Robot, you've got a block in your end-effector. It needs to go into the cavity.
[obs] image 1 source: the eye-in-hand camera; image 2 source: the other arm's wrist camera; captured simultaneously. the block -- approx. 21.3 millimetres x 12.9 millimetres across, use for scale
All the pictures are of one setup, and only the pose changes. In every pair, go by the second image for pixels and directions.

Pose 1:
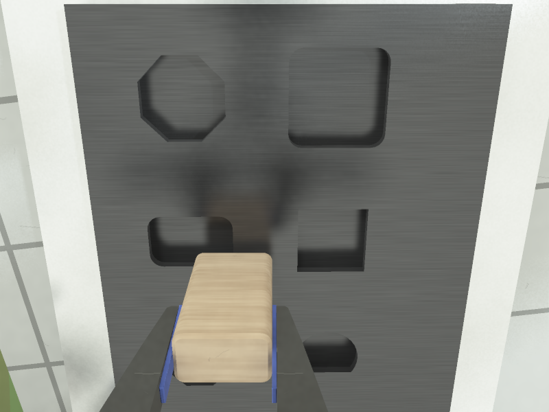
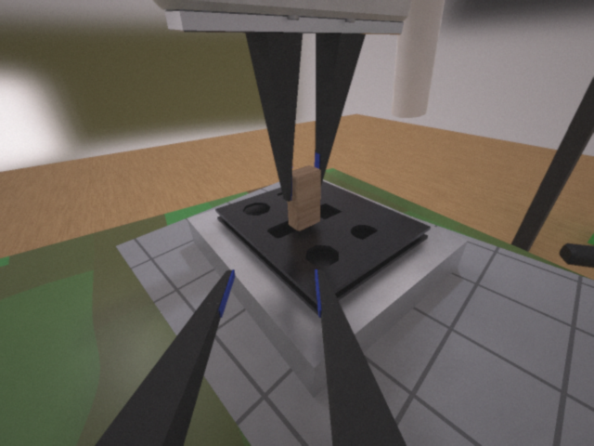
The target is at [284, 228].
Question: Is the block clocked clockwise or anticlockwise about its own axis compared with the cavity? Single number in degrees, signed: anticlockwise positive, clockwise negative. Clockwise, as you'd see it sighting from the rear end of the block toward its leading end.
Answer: 0.0
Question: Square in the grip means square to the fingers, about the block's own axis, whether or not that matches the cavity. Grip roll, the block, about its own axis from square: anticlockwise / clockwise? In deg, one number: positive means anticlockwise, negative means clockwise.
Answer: 0.0
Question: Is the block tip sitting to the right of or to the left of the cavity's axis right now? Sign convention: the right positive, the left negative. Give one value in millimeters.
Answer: 14.5
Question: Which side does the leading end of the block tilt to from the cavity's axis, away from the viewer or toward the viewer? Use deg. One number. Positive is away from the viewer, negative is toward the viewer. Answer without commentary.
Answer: 0.7

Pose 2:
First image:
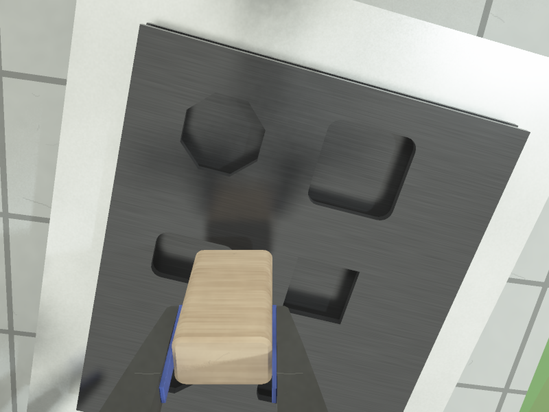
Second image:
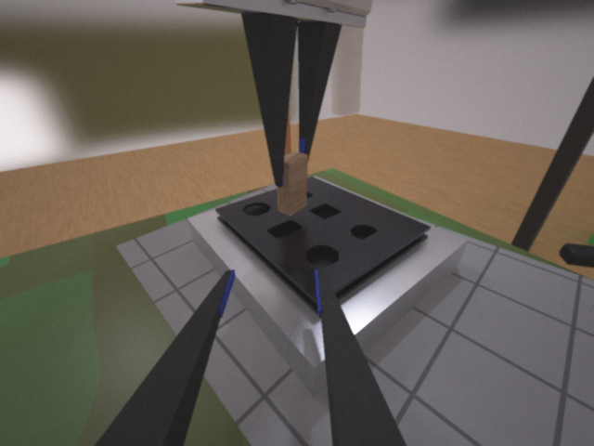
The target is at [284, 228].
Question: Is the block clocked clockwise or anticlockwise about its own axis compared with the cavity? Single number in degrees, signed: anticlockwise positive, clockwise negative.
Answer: 15.0
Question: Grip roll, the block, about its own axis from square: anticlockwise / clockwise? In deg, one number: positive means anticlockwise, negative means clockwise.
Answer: 0.0
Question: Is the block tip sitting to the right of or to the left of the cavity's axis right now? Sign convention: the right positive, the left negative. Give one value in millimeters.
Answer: 6.4
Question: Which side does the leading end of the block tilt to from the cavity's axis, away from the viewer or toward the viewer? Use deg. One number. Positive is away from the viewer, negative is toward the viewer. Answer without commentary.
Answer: 1.8
